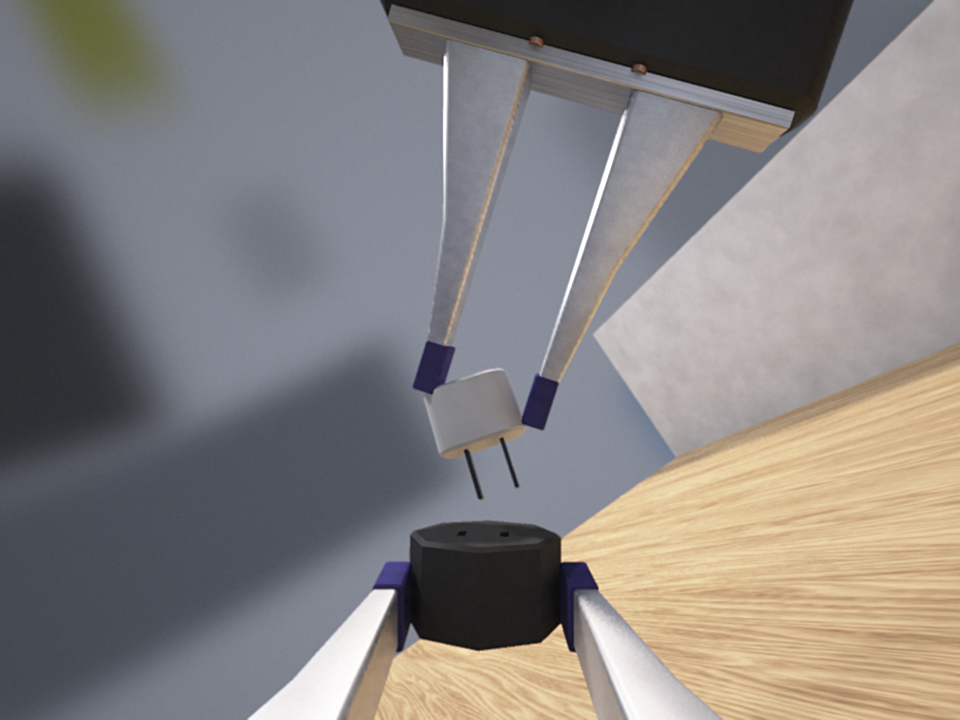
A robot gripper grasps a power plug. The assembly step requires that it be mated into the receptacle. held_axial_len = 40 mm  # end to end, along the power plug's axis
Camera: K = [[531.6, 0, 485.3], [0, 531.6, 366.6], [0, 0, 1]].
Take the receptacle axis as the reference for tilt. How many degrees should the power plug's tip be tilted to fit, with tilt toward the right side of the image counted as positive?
-18°
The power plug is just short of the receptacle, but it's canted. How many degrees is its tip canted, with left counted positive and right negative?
-18°
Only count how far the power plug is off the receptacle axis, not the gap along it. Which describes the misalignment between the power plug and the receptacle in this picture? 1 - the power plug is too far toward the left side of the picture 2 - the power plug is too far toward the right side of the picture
2
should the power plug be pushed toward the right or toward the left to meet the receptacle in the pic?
toward the left
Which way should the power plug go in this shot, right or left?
It should go left.
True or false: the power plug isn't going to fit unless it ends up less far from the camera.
True
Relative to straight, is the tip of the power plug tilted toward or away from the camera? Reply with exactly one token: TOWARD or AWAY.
TOWARD
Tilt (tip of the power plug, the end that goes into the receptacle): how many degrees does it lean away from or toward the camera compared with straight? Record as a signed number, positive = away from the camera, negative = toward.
-11°
